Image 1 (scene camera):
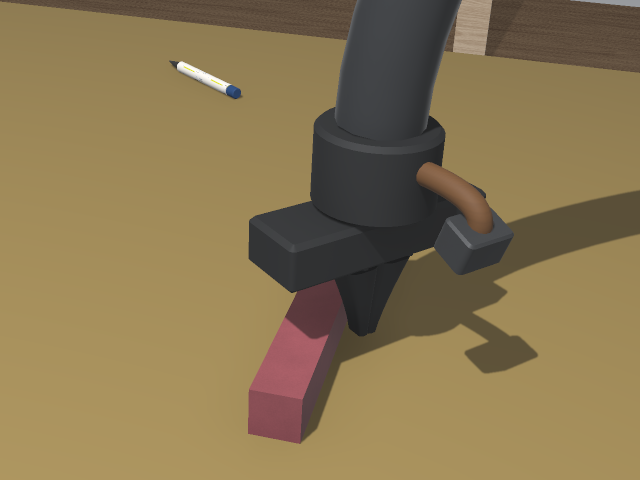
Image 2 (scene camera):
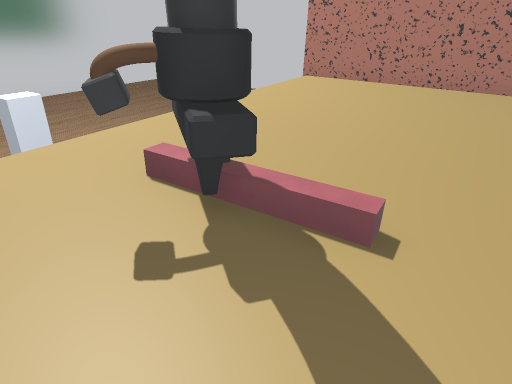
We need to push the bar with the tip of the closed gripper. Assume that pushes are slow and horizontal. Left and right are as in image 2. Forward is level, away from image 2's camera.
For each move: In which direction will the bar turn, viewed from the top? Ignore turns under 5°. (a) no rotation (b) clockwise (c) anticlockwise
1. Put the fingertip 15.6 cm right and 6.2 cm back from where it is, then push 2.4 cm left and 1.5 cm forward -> a
